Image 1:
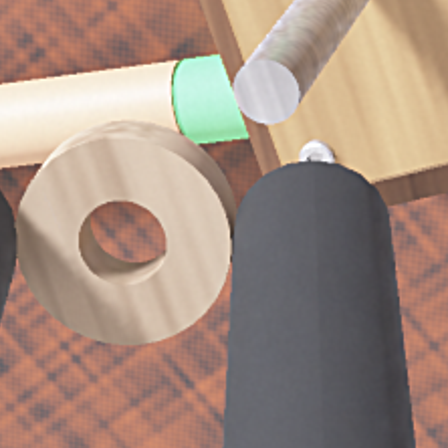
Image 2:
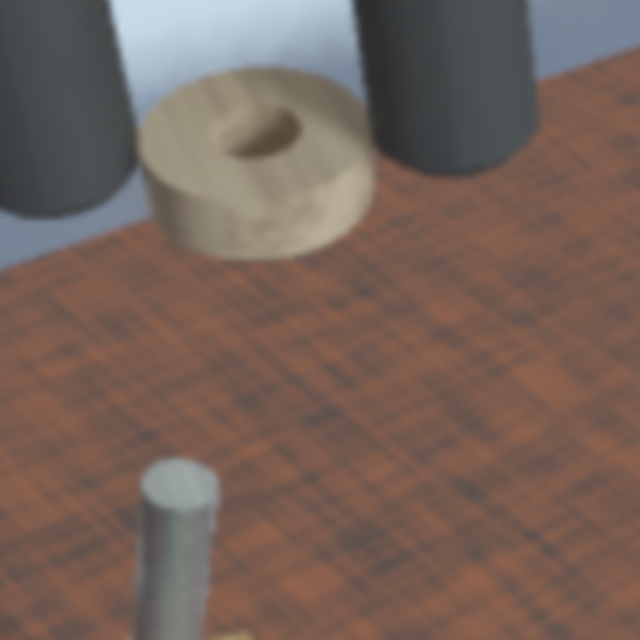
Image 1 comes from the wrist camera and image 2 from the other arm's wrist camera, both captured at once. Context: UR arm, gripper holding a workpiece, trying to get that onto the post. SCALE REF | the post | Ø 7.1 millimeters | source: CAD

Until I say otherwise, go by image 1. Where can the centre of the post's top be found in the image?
(266, 91)
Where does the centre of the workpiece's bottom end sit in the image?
(133, 221)
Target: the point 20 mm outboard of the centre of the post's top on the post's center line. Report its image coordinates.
(214, 162)
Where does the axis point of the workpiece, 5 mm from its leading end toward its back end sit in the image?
(124, 239)
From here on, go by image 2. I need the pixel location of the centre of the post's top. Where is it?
(180, 484)
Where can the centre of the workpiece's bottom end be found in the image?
(259, 190)
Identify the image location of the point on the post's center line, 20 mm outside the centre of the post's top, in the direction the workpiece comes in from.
(195, 309)
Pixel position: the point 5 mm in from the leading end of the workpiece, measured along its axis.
(255, 142)
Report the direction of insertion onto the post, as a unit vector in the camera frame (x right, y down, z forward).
[-0.04, 0.82, 0.58]
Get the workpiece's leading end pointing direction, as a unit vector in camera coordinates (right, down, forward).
[0.12, 0.76, 0.64]
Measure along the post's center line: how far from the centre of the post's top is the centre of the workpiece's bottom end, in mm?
31.7 mm
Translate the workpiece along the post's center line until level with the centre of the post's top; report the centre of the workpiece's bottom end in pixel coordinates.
(228, 477)
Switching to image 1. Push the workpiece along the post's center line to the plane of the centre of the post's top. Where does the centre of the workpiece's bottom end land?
(224, 103)
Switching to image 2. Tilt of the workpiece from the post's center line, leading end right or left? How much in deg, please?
right, 8 degrees
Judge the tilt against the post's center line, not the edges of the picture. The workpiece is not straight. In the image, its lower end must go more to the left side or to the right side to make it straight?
left
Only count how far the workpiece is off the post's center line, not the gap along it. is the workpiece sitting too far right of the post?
yes
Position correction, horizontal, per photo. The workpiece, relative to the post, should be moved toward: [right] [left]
Left
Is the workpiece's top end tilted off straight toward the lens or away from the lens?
Toward the lens, 5 degrees.
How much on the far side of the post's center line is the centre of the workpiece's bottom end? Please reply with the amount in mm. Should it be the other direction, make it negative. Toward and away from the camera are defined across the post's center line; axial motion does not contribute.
1.7
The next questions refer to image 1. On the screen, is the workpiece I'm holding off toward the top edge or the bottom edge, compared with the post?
bottom
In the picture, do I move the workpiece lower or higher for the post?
Move it higher in the picture.
